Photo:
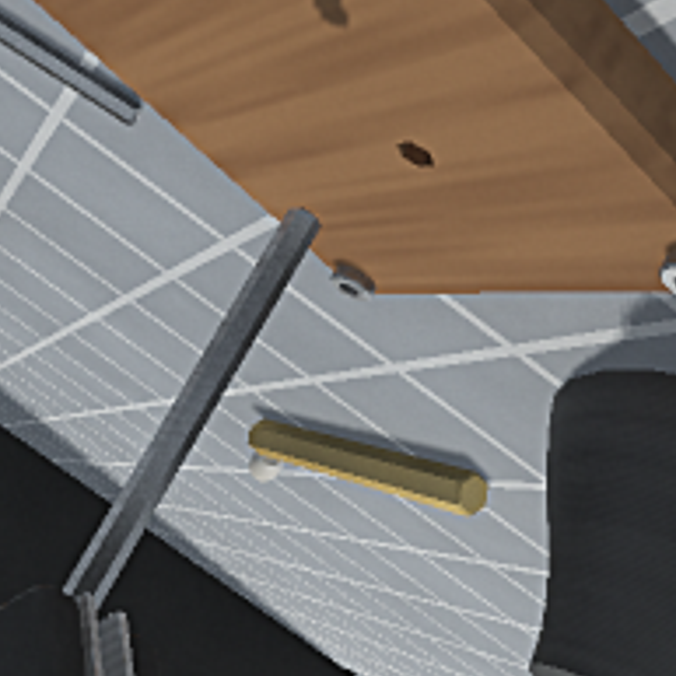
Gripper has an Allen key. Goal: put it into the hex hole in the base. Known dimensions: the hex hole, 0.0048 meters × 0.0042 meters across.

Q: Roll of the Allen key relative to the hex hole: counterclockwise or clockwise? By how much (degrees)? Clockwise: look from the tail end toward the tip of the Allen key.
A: Can't tell exactly from this view: probably between 16° clockwise and 28° counterclockwise. I'd look again from closer, or from another side.

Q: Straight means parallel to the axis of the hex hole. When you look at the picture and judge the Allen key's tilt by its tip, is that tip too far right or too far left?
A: The tip is too far left.

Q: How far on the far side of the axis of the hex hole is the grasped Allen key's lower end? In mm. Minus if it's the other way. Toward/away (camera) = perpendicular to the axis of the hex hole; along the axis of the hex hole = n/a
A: -3.8

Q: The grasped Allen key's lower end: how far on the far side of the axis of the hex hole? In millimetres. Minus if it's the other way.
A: -3.8
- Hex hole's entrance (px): (415, 154)
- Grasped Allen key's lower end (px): (306, 215)
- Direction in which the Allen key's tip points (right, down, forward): [0.52, -0.84, 0.17]
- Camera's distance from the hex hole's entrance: 13.6 cm
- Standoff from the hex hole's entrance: 14.6 mm
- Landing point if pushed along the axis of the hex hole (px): (375, 111)
